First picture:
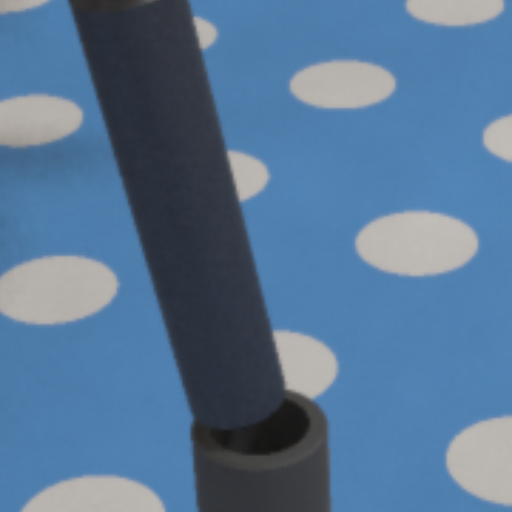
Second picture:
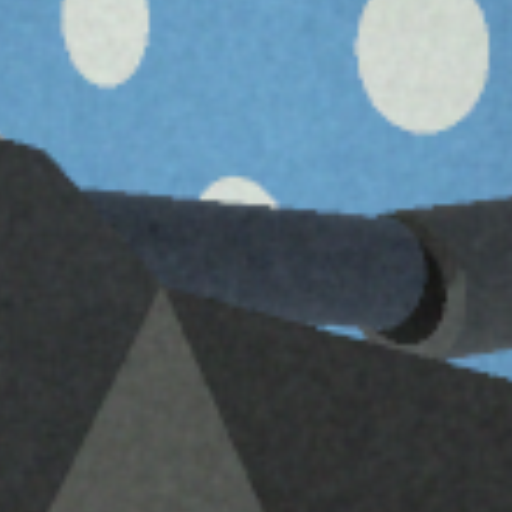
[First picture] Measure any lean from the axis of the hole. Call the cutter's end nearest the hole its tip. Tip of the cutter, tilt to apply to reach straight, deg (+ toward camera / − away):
2°

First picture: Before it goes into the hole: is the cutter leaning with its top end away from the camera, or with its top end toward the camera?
toward

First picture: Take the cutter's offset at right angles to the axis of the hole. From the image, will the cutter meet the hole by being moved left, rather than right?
No

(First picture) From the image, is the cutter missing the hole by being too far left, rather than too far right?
Yes

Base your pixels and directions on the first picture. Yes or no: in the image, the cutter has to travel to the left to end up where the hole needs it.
No

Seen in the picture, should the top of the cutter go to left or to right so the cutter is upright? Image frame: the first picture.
right
